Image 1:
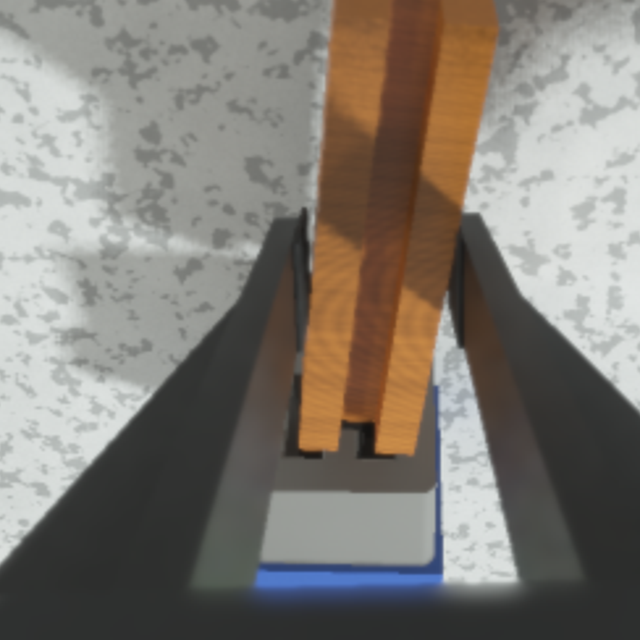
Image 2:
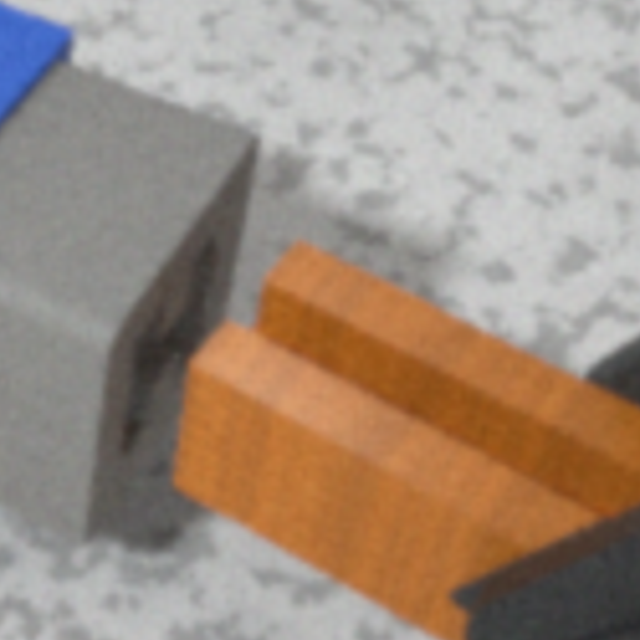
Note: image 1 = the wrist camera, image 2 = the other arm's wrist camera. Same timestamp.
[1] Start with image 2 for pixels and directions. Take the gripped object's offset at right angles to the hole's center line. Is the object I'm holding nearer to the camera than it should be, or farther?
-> It's nearer than it should be.
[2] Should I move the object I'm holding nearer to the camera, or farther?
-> I should move it farther.
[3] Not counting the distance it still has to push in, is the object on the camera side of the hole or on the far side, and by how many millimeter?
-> On the camera side, 5 mm.
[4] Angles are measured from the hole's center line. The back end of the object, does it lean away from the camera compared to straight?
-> No
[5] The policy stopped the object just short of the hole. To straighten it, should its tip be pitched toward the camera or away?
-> Its tip should be pitched toward the camera.
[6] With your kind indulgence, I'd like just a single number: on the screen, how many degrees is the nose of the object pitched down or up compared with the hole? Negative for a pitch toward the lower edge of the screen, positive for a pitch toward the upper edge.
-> +4.9°
